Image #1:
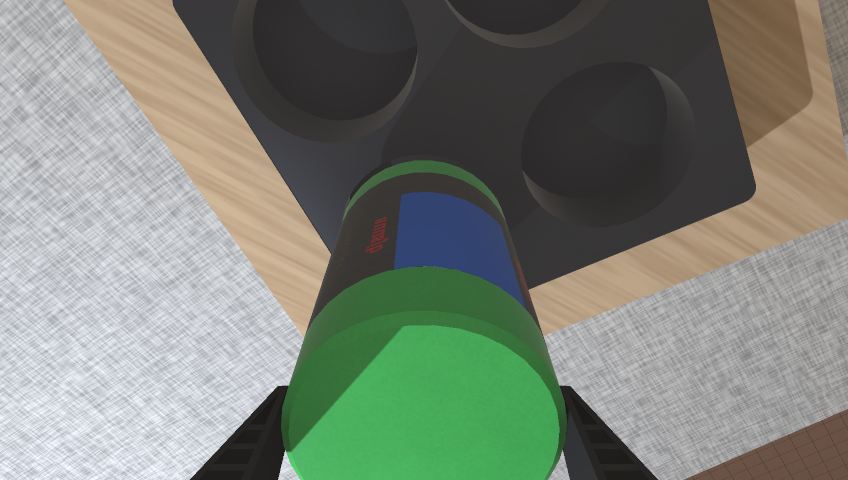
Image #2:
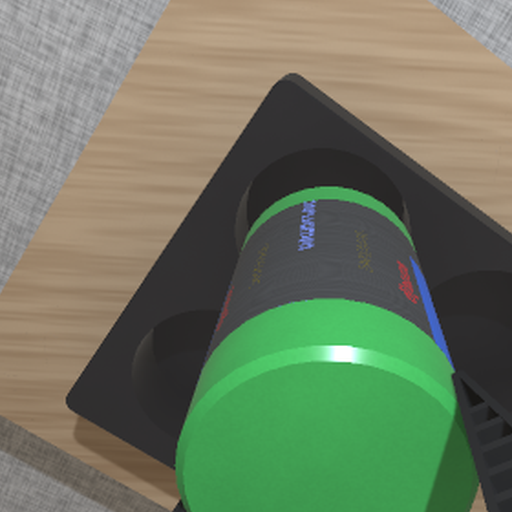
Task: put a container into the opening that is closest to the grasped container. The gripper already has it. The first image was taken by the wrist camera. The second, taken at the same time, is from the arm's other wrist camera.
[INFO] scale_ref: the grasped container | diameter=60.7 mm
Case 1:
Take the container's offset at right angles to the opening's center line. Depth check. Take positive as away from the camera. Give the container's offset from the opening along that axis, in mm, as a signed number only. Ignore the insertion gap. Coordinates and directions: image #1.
-7
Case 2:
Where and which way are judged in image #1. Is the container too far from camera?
No
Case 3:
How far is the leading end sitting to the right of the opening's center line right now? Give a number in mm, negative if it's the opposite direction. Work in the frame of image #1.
0
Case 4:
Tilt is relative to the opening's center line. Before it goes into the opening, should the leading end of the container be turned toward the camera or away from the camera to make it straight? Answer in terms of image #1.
toward
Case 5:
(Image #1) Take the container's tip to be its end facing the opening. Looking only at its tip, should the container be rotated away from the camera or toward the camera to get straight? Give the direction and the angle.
Toward the camera, 3°
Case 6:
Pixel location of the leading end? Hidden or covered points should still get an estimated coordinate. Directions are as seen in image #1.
[424, 238]
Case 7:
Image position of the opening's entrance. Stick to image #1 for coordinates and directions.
[422, 231]
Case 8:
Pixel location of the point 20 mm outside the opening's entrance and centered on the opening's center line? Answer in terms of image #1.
[422, 255]
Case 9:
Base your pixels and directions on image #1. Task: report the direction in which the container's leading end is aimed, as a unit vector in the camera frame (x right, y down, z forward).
[0.00, -0.41, 0.91]
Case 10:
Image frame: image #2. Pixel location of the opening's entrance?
[322, 236]
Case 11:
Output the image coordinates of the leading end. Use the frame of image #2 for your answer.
[328, 270]
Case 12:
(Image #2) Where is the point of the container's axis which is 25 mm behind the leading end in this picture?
[328, 302]
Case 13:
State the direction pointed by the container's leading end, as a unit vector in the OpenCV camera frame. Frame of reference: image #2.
[0.00, -0.41, 0.91]
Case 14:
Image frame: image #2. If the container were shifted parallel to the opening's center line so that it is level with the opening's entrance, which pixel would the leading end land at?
[329, 251]
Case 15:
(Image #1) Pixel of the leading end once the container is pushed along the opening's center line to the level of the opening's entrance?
[424, 216]
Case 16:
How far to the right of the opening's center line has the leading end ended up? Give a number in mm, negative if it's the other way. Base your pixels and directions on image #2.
3
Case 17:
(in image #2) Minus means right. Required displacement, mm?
3 mm
